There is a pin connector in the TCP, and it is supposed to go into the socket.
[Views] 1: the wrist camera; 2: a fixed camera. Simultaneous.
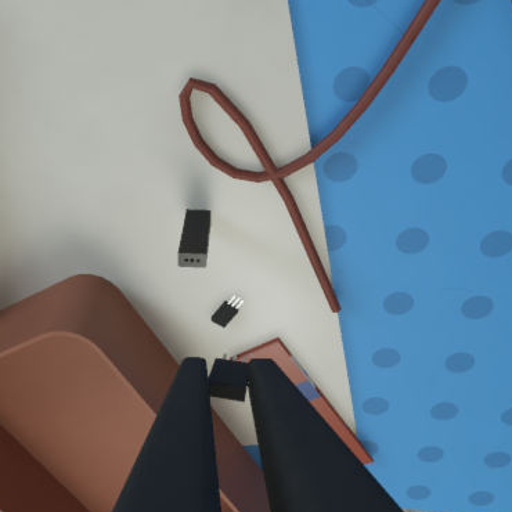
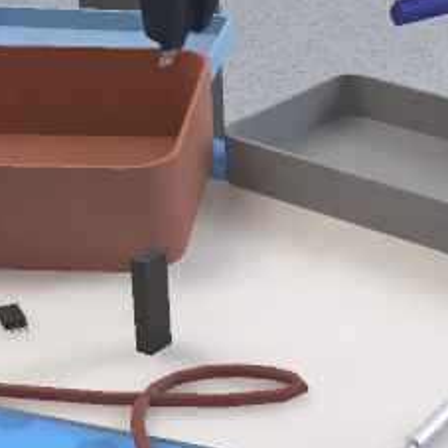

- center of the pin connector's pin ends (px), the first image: (234, 356)
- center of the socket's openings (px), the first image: (192, 260)
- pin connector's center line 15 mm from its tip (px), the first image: (228, 380)
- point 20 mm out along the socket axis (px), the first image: (187, 288)
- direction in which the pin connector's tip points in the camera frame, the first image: [0.23, -0.13, 0.96]
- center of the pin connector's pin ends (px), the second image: (164, 64)
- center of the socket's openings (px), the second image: (148, 254)
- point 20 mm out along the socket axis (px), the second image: (144, 205)
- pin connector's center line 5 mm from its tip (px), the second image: (169, 52)
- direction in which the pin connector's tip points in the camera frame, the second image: [-0.37, 0.75, 0.55]
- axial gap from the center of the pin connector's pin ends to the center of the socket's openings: 85.4 mm
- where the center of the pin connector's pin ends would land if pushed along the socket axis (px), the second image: (177, 294)
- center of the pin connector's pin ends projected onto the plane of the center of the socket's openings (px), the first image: (238, 202)

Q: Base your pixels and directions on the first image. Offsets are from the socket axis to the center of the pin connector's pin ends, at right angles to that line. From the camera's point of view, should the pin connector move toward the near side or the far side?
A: Toward the far side.

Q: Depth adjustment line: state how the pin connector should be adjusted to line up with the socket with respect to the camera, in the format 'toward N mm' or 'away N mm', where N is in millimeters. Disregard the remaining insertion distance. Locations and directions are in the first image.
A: away 29.9 mm

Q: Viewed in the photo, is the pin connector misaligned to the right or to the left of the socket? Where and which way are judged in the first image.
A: Right

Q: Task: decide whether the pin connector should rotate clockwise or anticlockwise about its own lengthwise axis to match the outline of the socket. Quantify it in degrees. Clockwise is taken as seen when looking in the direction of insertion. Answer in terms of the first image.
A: Can't tell exactly from this view: somewhere between 8° clockwise and 21° anticlockwise. A closer look or another angle would help.

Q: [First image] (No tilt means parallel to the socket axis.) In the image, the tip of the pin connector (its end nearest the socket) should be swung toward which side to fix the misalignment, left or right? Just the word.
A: left

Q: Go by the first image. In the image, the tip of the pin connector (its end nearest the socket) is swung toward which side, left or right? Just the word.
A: right

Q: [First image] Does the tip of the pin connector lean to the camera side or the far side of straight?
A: It leans to the far side, by 22°.
